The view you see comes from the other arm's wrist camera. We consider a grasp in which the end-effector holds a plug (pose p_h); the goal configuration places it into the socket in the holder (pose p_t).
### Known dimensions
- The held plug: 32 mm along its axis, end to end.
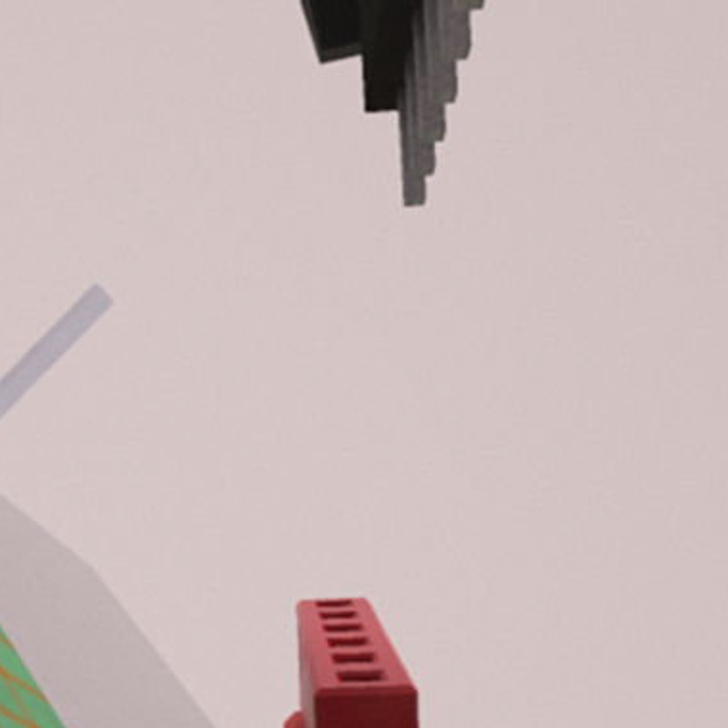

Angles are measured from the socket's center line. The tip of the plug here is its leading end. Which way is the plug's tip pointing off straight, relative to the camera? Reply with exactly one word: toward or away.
toward
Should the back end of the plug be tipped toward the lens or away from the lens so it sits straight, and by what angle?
Toward the lens, 16°
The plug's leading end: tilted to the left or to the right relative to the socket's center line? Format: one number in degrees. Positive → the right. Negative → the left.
1
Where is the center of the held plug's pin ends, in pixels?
x=438, y=118
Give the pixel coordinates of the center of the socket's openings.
x=346, y=634
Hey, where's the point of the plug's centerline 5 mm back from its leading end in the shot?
x=433, y=45
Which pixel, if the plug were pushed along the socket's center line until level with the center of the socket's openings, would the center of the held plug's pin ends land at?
x=450, y=637
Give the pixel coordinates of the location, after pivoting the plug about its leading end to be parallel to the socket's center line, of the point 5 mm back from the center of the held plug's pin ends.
x=436, y=36
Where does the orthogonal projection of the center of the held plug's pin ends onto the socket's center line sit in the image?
x=328, y=135
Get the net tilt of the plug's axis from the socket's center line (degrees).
16
